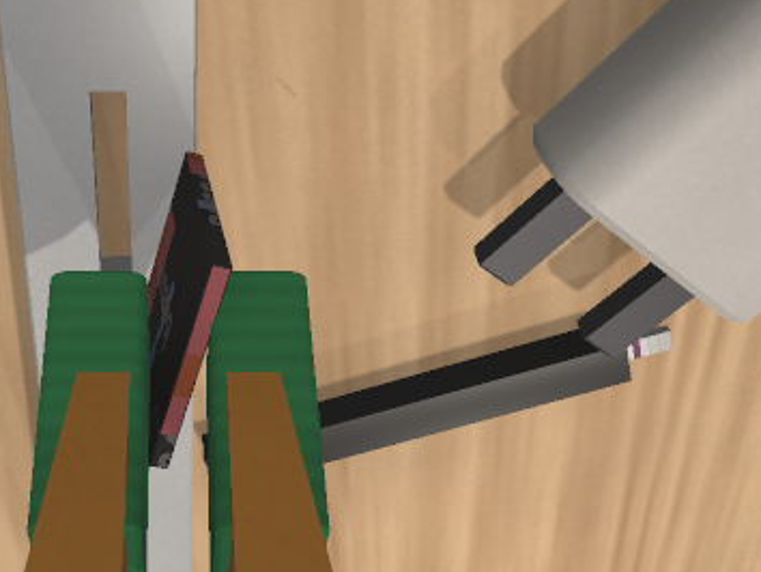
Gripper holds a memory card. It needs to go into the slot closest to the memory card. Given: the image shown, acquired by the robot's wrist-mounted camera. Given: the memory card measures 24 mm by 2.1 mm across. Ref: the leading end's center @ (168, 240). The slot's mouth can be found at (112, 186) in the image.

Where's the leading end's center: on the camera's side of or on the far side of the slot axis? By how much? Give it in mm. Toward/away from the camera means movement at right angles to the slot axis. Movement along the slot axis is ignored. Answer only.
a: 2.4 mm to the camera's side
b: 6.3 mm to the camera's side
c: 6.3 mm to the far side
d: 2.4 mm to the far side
c
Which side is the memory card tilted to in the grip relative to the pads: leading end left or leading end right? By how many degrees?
4° left
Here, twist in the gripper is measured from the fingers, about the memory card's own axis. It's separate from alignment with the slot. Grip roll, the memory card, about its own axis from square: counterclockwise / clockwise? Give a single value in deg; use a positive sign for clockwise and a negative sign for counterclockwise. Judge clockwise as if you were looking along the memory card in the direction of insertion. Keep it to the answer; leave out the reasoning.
15
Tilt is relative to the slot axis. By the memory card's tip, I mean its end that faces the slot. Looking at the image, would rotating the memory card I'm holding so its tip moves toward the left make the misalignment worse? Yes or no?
Yes
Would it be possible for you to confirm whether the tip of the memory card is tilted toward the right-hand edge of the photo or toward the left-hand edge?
It is tilted toward the left-hand edge.
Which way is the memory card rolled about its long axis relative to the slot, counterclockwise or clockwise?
clockwise
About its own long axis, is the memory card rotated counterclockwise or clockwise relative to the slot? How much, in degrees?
16° clockwise
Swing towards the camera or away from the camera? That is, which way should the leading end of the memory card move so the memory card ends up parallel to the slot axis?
towards
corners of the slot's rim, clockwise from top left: (89, 91), (126, 90), (132, 271), (100, 271)
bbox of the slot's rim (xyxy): [89, 90, 132, 271]
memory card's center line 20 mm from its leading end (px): (180, 315)
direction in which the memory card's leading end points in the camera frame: [-0.07, -0.46, 0.89]
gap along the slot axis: 2.4 mm
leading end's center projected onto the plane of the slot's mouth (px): (168, 229)
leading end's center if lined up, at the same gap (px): (111, 197)
